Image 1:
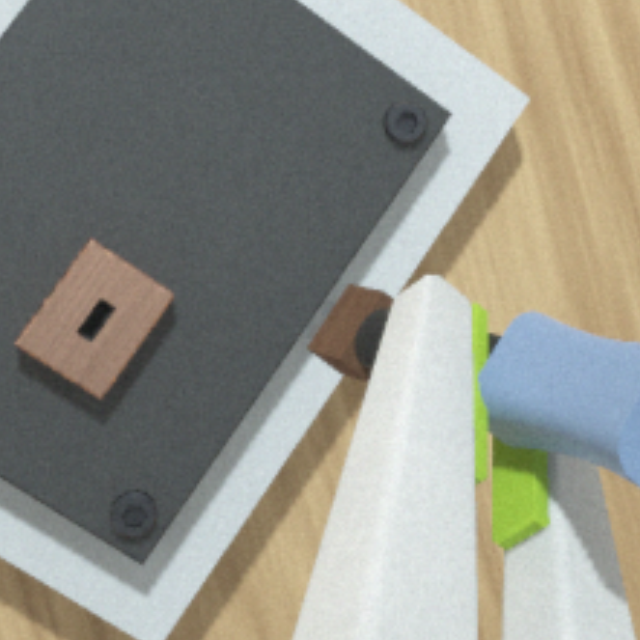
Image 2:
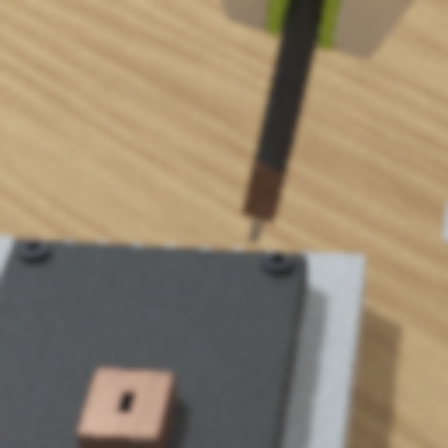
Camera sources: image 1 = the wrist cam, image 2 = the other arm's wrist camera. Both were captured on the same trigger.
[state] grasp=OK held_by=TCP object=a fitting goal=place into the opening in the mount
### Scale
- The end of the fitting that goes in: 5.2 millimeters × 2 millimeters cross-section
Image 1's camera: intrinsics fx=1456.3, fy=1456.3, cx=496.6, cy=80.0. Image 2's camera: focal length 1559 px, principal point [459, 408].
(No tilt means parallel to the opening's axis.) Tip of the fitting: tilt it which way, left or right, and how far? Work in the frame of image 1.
15° to the right

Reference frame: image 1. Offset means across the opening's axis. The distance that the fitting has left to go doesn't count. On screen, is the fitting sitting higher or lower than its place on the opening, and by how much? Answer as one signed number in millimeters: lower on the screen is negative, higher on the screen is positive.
+1.7 mm

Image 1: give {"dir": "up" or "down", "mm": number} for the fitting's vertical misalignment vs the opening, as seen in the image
{"dir": "up", "mm": 1.7}

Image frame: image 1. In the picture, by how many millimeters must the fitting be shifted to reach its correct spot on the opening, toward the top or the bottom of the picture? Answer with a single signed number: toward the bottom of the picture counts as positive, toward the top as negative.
+1.7 mm

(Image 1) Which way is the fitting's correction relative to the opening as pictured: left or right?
Left
